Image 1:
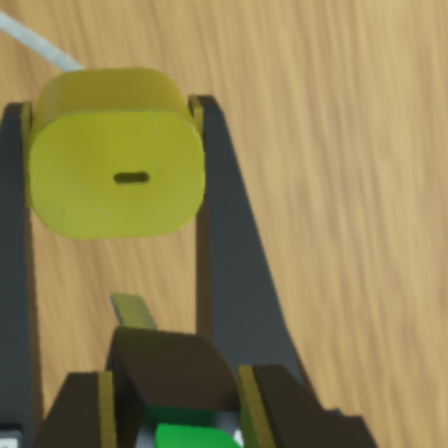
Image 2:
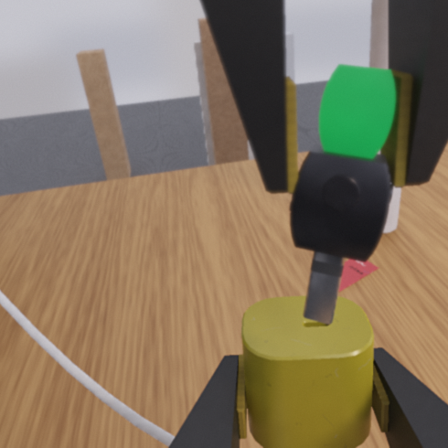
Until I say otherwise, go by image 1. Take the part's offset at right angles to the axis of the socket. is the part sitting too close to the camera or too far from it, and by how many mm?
too far from the camera, 13.7 mm
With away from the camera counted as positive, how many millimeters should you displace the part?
-13.7 mm
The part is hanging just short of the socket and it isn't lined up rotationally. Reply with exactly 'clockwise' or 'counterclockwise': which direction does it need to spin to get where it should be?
counterclockwise
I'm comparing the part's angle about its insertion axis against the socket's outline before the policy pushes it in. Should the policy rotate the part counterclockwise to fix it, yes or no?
Yes.
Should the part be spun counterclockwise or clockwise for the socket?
Counterclockwise
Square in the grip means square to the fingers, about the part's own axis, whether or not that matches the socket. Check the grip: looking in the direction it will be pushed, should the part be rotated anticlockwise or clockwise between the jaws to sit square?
It should be rotated anticlockwise between the jaws.
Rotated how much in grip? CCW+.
-15°
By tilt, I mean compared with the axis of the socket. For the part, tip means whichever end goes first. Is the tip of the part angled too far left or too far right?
Too far left
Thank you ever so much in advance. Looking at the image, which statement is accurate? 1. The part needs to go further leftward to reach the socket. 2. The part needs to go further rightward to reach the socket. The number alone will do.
2
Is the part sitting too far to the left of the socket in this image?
Yes
